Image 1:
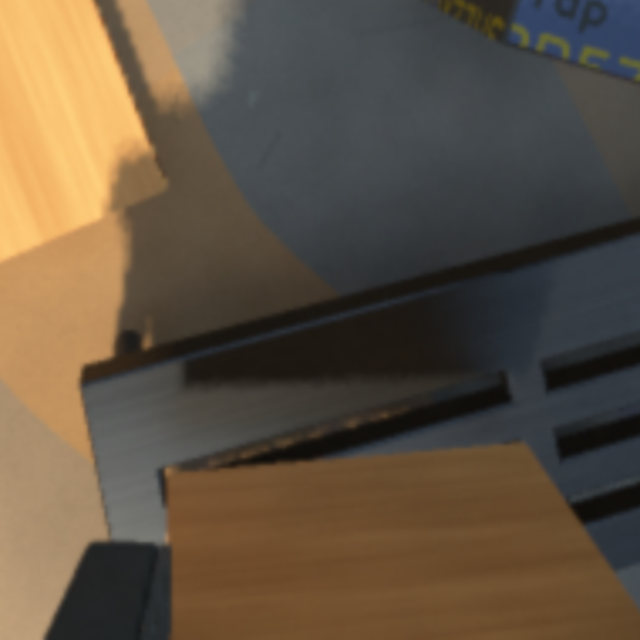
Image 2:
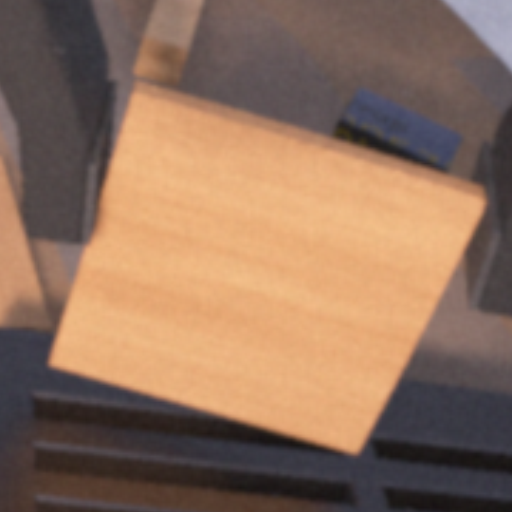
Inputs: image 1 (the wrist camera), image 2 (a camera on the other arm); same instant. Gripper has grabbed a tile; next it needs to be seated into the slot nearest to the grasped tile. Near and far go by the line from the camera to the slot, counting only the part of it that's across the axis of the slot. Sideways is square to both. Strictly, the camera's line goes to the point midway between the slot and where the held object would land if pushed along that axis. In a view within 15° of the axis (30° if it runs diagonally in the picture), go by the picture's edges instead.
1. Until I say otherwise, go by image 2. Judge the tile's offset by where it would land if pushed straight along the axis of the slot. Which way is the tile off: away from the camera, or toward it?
toward

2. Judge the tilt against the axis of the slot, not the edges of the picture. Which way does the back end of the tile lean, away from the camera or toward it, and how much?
Away from the camera, 2 degrees.

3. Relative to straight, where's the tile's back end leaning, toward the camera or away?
It's leaning away from the camera.

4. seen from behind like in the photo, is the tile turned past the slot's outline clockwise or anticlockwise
clockwise

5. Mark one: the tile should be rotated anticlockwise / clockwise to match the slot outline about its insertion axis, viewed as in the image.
anticlockwise

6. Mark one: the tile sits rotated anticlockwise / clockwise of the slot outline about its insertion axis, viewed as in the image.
clockwise
